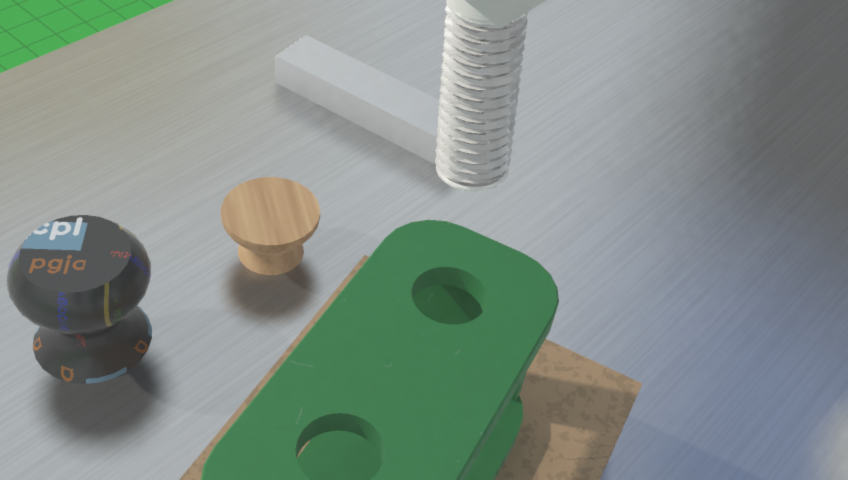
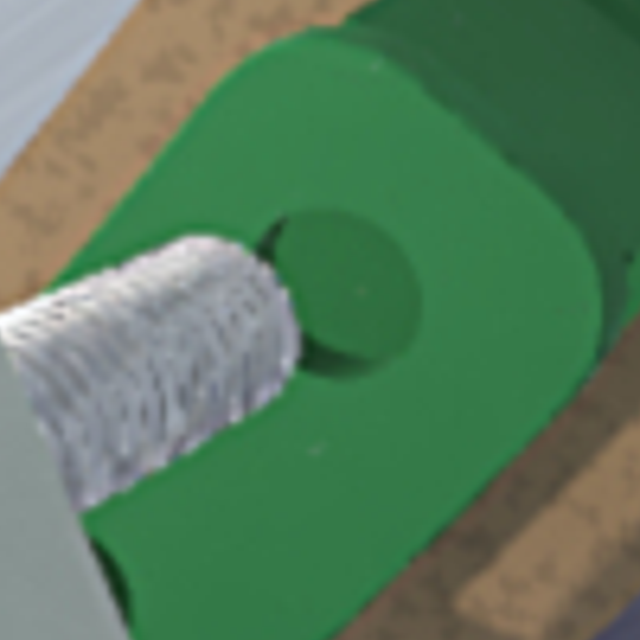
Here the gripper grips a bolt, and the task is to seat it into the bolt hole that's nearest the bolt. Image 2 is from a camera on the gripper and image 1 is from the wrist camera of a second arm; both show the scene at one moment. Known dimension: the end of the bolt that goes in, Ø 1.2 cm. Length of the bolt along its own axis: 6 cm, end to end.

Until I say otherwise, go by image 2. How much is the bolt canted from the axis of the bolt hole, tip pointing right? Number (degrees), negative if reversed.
3
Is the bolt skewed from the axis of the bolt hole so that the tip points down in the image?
Yes
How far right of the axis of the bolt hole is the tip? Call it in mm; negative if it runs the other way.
1.9
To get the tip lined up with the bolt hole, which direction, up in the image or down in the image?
Down
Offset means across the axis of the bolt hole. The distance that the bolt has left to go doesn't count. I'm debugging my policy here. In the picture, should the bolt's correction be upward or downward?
Downward
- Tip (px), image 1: (471, 170)
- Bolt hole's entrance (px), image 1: (449, 294)
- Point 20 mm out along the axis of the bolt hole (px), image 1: (465, 211)
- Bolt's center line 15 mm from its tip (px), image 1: (479, 91)
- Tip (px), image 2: (213, 325)
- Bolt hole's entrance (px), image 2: (332, 295)
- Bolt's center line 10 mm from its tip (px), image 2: (127, 370)
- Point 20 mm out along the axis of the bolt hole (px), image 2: (204, 397)
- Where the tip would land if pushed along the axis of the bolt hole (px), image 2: (360, 214)
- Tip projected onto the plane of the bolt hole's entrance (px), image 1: (453, 267)
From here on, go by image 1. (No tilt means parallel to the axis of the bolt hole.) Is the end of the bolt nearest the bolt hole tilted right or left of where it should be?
right
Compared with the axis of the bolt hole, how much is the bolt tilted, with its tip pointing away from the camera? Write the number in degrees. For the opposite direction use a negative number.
-3
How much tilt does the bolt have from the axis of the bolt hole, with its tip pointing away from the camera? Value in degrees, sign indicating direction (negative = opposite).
-3
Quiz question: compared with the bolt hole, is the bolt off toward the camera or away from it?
Away from it
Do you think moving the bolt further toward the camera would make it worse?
No
